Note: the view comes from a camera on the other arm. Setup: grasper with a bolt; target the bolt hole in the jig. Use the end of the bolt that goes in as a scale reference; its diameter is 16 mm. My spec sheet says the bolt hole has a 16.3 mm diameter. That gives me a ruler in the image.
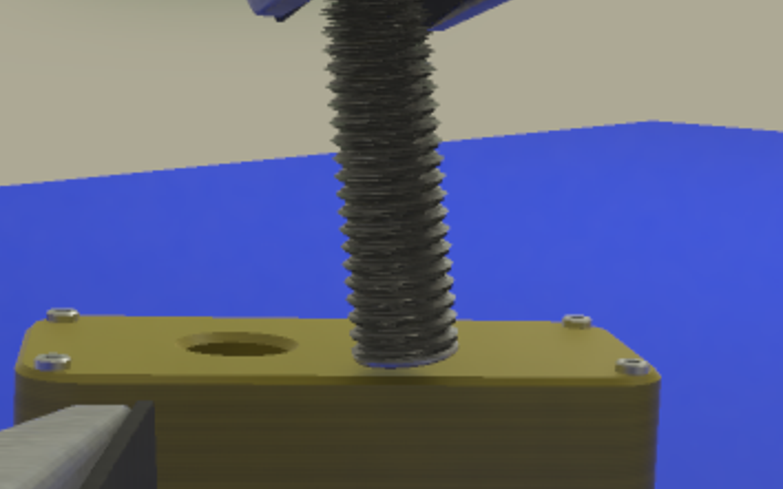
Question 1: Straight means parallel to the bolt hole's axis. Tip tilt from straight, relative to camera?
3° away from the camera.
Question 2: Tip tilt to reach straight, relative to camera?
3° toward the camera.
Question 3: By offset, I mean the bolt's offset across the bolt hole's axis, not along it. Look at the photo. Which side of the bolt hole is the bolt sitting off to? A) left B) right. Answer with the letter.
B
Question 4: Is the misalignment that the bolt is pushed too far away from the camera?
No
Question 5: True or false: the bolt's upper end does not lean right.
true
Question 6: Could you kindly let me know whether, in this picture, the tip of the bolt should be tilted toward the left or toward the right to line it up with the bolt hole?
The tip should be tilted toward the left.
